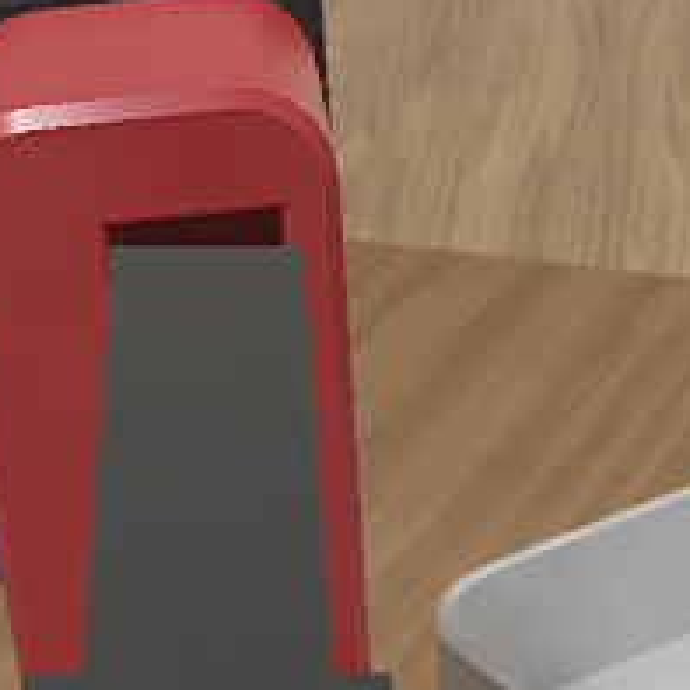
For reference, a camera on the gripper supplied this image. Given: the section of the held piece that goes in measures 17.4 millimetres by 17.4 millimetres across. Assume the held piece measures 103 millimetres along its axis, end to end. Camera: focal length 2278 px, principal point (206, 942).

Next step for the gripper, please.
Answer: Tilt the held piece's tail end 3° toward the camera, pivoting on its leading end. Turn it 6° counterclockwise, as seen from its tail end. Move the held piece 7.1 mm away from the camera. Then guide it straight in.

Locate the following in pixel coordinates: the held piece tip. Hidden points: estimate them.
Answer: (206, 335)

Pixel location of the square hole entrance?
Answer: (202, 303)

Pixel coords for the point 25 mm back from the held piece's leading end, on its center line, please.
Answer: (206, 471)

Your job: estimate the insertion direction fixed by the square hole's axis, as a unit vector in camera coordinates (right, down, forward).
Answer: [-0.03, -0.62, 0.79]

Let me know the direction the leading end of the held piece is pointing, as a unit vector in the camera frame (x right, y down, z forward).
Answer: [0.00, -0.66, 0.75]

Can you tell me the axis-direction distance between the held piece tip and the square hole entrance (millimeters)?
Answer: 24.6

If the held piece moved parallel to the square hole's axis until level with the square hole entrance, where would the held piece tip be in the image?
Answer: (200, 236)

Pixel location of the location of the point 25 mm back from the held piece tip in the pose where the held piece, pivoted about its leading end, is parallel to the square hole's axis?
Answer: (214, 456)

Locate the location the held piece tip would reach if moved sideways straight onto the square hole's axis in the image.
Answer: (209, 406)

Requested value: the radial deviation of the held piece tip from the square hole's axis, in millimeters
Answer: 7.1
